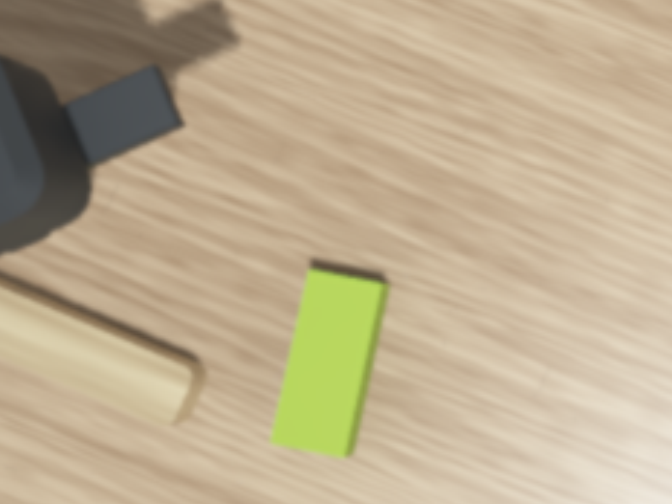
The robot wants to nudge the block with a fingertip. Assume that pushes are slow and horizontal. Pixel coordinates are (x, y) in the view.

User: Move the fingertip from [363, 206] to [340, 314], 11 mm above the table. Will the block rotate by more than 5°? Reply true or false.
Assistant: false
